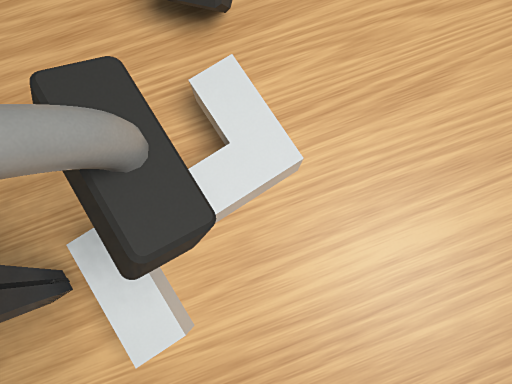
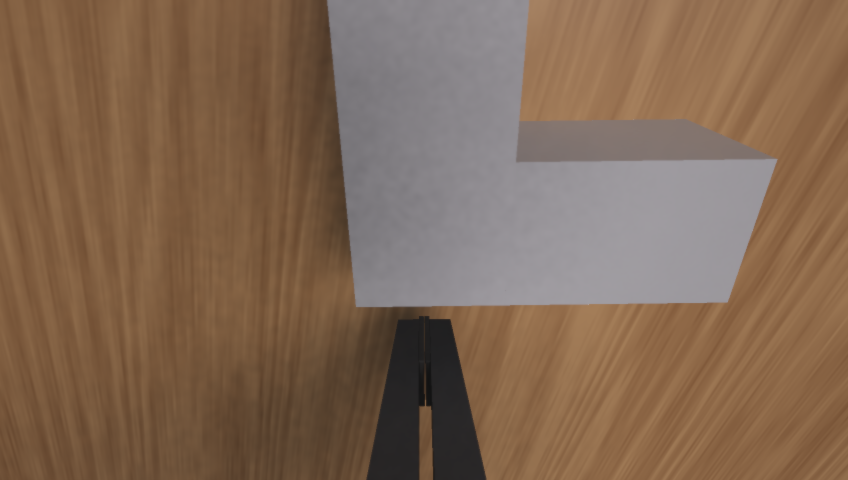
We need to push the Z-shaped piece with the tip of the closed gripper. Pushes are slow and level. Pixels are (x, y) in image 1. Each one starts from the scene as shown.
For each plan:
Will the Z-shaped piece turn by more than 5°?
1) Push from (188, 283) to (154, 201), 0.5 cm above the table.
Yes
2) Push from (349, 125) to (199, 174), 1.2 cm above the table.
Yes
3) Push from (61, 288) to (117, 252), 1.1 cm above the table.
No
